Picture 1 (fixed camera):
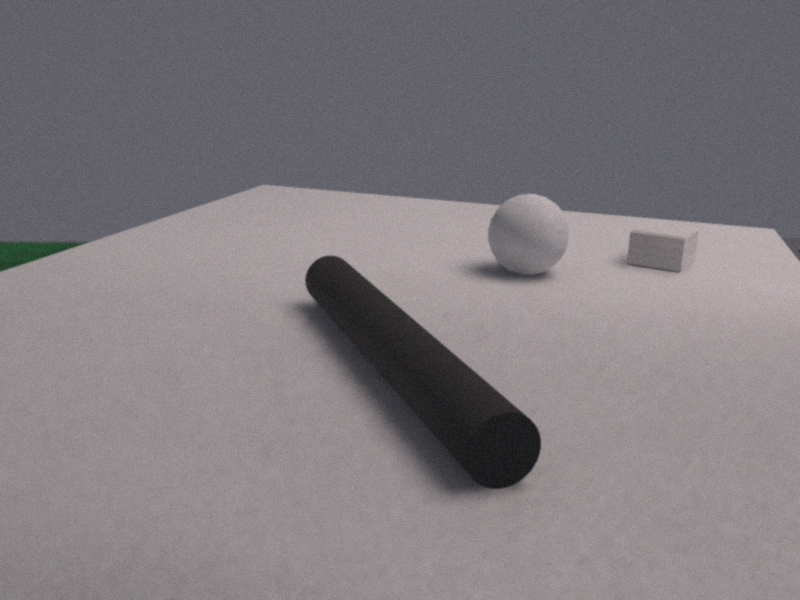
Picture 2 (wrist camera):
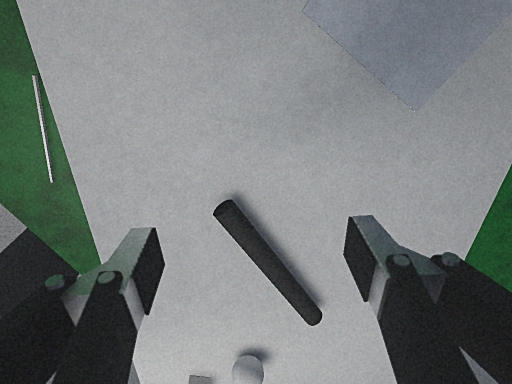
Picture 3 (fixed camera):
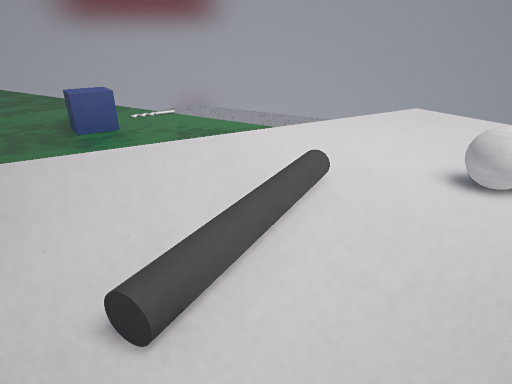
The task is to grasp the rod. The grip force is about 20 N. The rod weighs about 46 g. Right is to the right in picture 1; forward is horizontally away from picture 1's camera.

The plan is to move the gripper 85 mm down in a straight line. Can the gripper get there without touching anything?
Yes.
